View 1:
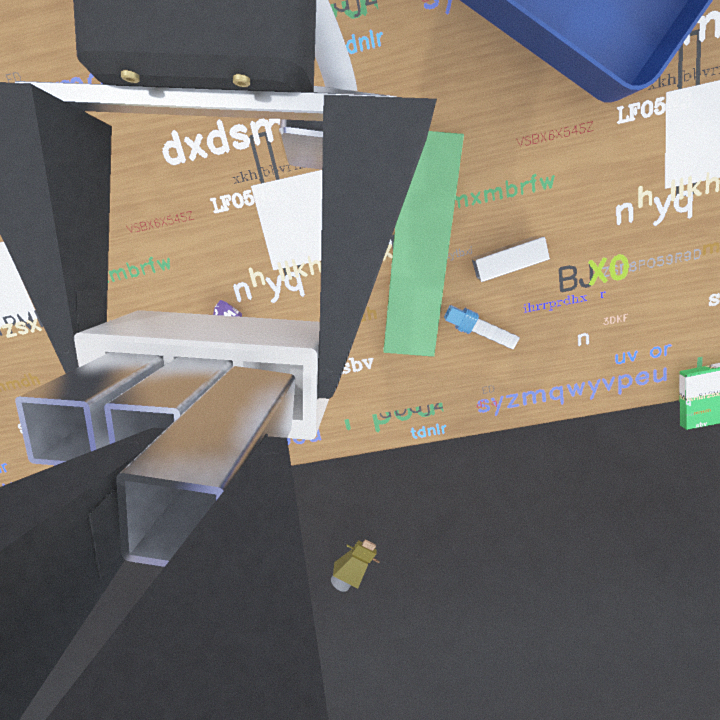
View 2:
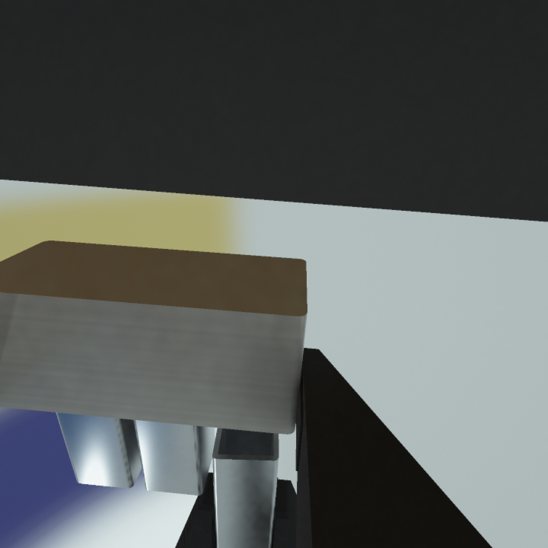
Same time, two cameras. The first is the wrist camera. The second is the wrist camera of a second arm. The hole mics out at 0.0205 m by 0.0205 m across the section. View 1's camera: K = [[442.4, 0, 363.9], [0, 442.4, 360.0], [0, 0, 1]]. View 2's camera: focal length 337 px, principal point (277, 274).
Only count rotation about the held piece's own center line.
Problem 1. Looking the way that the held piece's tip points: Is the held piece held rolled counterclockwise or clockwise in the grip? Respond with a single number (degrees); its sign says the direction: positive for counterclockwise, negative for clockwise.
-4.4

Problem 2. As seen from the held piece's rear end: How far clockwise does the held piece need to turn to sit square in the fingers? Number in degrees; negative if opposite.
-4.4
